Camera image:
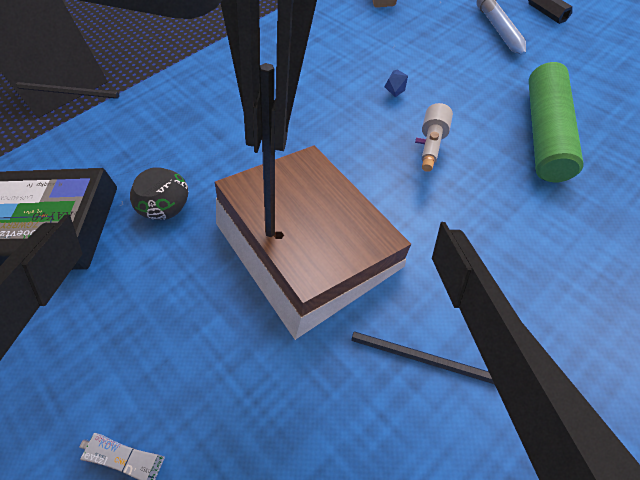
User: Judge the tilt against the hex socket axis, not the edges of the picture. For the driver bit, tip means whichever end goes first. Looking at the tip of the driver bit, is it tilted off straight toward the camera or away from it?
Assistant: Away
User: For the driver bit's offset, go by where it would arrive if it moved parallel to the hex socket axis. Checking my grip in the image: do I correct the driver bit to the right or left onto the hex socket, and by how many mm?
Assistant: Right, 4.0 mm
